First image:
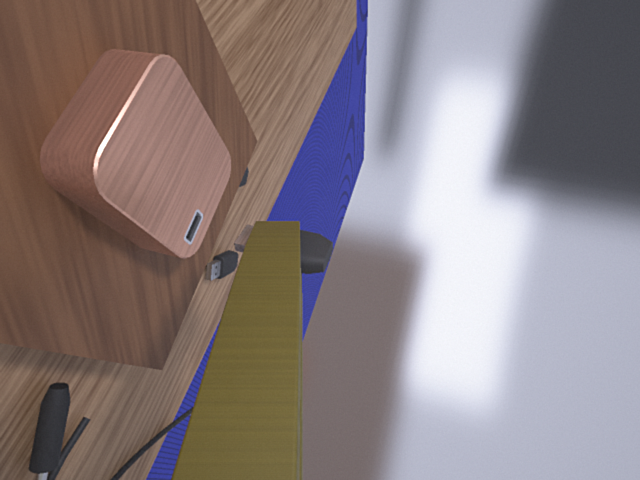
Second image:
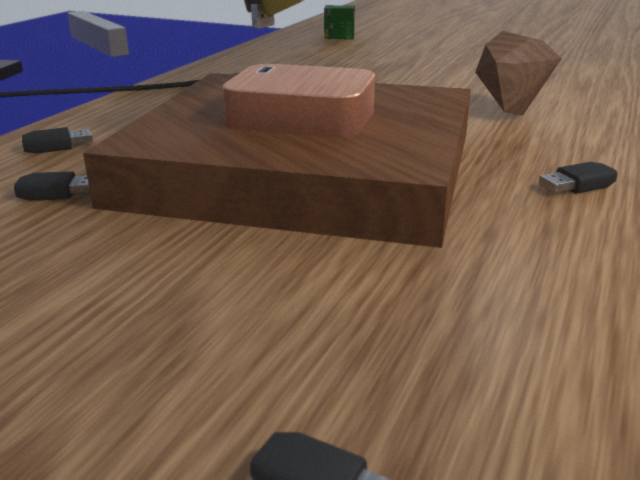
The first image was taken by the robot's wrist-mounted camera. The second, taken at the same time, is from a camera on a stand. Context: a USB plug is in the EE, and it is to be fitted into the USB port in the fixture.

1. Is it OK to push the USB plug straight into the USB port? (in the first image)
Not yet. Twist the USB plug 25 degrees counterclockwise, as seen from its back end. Then slide it straight in.
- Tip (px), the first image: x=241, y=237
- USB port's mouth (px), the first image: x=193, y=226
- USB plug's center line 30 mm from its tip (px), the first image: x=311, y=253
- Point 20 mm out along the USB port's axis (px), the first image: x=237, y=236
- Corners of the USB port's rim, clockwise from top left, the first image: x=197, y=211, x=201, y=216, x=190, y=242, x=185, y=237
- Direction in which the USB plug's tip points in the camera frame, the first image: [-0.95, -0.21, 0.22]
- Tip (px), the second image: x=263, y=26
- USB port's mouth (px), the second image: x=265, y=69
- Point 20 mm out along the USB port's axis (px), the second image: x=263, y=30
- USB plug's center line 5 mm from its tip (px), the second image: x=262, y=16
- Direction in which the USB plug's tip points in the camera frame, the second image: [0.01, 0.89, 0.46]
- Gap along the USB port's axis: 21.9 mm
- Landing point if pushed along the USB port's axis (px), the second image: x=265, y=69
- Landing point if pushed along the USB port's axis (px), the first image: x=193, y=226
